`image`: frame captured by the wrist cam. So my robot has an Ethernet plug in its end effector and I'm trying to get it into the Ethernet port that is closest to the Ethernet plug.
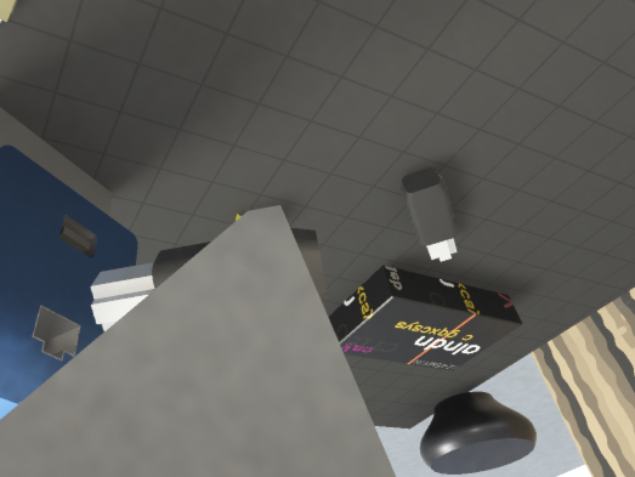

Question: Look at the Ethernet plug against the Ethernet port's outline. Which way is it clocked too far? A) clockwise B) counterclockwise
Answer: A
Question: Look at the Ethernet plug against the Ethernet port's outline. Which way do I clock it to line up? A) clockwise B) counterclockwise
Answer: B
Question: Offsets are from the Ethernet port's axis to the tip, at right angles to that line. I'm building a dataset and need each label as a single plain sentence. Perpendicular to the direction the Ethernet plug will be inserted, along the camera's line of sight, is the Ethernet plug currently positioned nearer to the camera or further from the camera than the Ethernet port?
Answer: It is positioned further from the camera.
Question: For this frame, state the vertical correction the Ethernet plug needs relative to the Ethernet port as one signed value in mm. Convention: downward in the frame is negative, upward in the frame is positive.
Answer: -2.1 mm
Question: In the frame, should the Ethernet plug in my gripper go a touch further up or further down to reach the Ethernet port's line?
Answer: down
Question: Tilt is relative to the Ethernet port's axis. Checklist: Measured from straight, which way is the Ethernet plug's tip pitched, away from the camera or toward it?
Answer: The tip is pitched 16° toward the camera.
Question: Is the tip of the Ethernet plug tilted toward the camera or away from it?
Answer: toward
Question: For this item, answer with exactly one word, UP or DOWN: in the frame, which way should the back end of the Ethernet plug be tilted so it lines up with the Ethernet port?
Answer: UP
